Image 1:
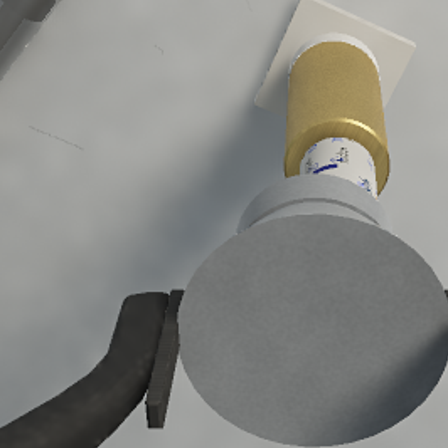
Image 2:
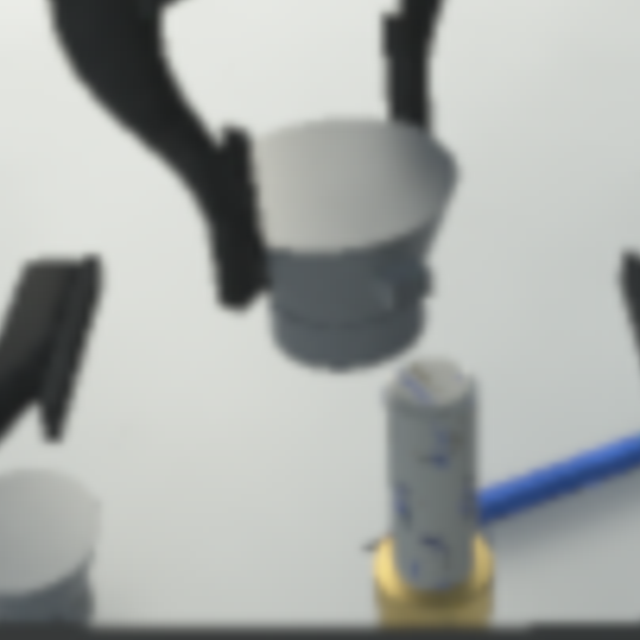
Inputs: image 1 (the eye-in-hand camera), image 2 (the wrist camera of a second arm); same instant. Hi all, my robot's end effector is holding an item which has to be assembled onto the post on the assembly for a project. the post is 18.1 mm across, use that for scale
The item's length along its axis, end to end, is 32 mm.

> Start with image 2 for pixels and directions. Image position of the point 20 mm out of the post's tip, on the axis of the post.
(430, 298)
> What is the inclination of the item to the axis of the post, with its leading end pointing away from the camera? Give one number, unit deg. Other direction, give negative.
-2
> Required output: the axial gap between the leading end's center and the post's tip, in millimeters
11.1 mm
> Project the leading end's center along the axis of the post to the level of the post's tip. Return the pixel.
(351, 369)
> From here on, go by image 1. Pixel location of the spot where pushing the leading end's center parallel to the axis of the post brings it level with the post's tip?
(315, 217)
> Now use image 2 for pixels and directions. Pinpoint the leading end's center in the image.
(348, 324)
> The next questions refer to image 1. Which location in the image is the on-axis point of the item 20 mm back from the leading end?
(315, 300)
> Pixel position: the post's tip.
(340, 282)
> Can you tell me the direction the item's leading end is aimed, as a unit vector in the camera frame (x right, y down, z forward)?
[-0.04, -0.52, 0.86]
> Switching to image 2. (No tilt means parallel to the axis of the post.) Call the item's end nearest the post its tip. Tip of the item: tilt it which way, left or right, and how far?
2° to the left
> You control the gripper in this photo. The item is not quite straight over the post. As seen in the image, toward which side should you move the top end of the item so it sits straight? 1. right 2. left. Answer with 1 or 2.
1
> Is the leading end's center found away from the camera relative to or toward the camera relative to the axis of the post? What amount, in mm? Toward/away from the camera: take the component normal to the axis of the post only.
Away, 4.3 mm
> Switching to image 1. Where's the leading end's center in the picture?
(315, 246)
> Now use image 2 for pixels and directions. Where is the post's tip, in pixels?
(431, 381)
